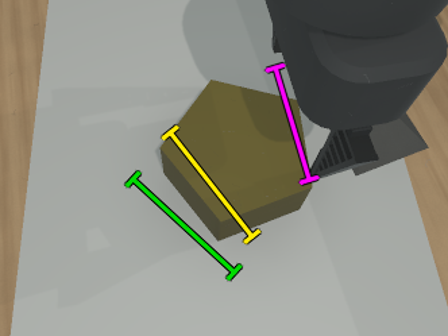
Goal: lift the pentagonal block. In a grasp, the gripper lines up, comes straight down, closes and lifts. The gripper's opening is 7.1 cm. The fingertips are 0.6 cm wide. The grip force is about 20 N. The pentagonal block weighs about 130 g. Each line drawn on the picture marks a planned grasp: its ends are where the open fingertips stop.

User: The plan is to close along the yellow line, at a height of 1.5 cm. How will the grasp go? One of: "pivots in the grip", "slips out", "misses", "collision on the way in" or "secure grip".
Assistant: secure grip
